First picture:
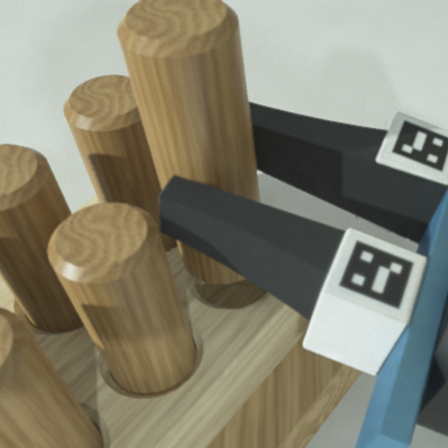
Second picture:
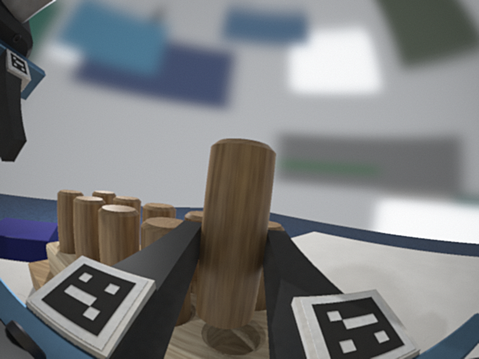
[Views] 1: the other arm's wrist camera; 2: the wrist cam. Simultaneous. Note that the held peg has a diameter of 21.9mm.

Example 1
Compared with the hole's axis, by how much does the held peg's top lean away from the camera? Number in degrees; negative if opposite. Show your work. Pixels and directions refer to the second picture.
If it were straight, the held peg would be seen about 51° from end-on
It's seen about 52° from end-on
Its top leans 52 - 51 = 1° farther from the camera, so its bottom points closer to the camera
Answer: 1
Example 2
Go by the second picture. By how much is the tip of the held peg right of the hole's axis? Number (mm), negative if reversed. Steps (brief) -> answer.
Bottom at (224, 314), hole at (233, 333)
Gap along the axis ≈ 11.5 mm
Pushed straight in, it lands at (222, 334)
Its miss has a component of 11.0 px left
Scale that way ≈ 2.44 px/mm
Offset = 11.0 / 2.44 = 4.5 mm
Answer: -4.5
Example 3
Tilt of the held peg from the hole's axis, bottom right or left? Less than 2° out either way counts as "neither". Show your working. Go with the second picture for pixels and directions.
Bottom at (224, 314)
50 mm back along its center line: (239, 185)
If it were straight, that would be at (237, 185)
The difference has a component of 1.9 px right
At about 3.05 px/mm, that's 1.9 / 3.05 = 0.6 mm
Its top leans asin(0.6 / 50) = 1° that way, so its bottom points left
Answer: neither
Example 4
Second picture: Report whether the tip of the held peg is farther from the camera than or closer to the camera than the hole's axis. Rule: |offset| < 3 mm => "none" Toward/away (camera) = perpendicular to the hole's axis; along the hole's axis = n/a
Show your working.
The second picture: bottom at (224, 314), hole at (233, 333)
The first picture: bottom at (225, 257), hole at (233, 272)
Let g be the gap along the axis, d the offset away from the second picture's camera, and s the offset to the right in the second picture
s ≈ -4.5 mm
In the second picture it looks 7.4 mm out along the axis: 0.72 g + 0.69 d + 0.02 s = 7.4
In the first picture it looks -1.3 mm across the axis (right is positive): -0.86 d + 0.52 s = -1.3
Solving: g = 11.6 mm, d = -1.2 mm
Answer: none
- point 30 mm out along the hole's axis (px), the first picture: (218, 192)
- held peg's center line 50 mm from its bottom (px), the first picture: (190, 83)
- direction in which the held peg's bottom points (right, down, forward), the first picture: [0.01, 0.59, 0.80]
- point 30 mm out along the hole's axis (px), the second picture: (241, 274)
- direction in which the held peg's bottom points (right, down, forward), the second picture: [-0.11, 0.99, -0.04]
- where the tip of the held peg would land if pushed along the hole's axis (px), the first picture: (230, 285)
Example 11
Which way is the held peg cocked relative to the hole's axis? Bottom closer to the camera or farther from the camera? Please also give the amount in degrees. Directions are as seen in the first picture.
closer, 1°
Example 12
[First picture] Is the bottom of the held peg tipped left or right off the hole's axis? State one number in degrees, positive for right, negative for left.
1
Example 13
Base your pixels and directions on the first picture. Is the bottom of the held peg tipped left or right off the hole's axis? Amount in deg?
right, 1°
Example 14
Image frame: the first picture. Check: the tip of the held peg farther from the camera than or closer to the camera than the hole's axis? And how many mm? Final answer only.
closer, 4.5 mm
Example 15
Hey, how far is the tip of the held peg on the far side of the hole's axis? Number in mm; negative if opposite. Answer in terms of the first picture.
-4.5
